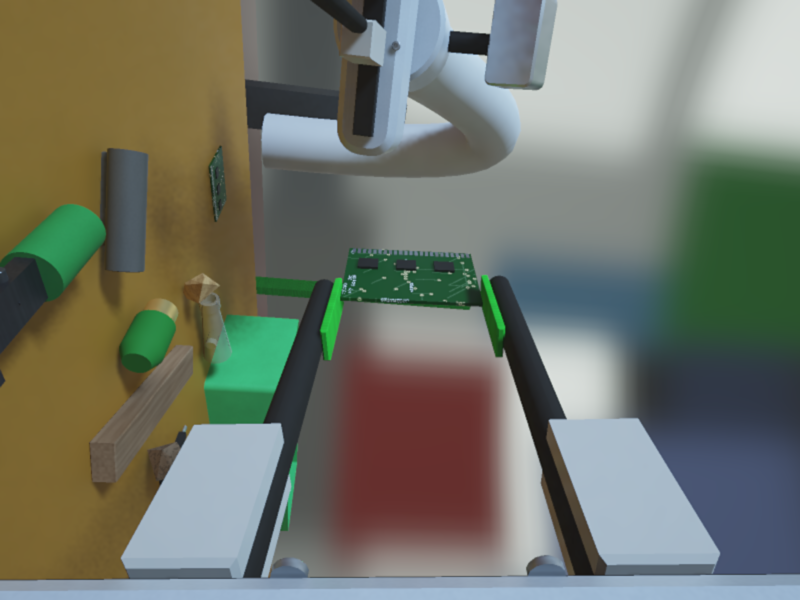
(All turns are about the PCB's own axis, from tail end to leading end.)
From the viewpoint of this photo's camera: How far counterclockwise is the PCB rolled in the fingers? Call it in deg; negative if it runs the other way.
-4
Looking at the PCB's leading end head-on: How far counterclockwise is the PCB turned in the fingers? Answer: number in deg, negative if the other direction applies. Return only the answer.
4
